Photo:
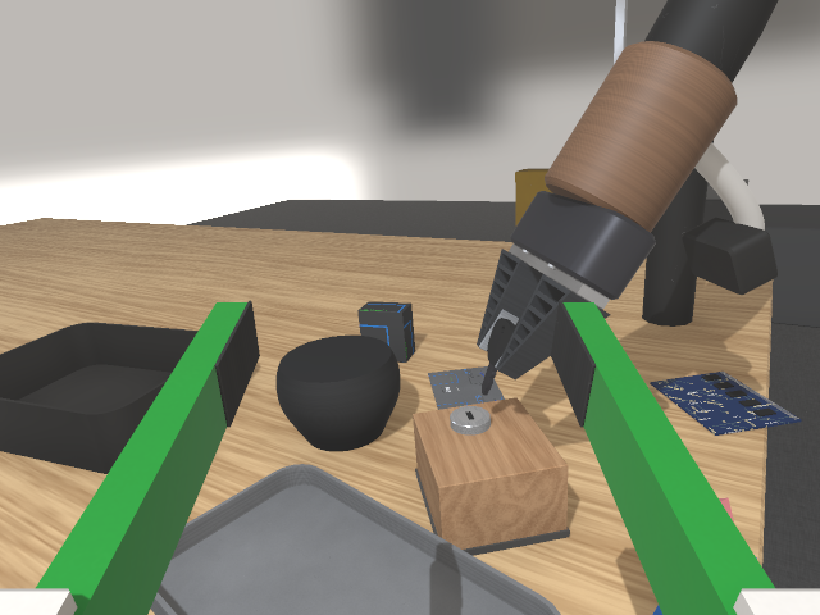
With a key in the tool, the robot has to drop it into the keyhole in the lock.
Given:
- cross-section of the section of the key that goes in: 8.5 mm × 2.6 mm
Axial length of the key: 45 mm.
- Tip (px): [484, 394]
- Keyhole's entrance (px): [469, 415]
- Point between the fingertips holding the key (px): [495, 361]
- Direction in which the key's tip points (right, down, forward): [-0.26, 0.93, 0.25]
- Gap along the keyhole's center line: 15.4 mm
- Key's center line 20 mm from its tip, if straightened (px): [483, 362]
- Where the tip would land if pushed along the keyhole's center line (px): [485, 417]
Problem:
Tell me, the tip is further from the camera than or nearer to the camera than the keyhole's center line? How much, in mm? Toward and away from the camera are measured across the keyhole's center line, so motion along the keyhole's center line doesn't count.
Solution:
2.7 mm nearer
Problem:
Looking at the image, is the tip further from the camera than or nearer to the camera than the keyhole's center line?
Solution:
Nearer
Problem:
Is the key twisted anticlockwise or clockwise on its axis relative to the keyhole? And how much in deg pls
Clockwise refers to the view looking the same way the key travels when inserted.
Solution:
Unclear from this view: somewhere between 8 degrees clockwise and 31 degrees anticlockwise. A closer look or another angle would help.
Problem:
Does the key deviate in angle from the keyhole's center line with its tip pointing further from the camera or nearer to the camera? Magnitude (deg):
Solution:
7 degrees nearer
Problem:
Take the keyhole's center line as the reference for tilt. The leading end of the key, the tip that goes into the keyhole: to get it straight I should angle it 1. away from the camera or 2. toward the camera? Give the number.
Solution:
1
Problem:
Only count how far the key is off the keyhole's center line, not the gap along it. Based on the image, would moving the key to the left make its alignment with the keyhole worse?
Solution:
No
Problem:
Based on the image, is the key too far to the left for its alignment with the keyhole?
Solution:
No
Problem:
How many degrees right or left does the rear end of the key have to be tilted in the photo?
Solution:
19° left.
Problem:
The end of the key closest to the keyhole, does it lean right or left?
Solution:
It leans left.
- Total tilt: 20 degrees
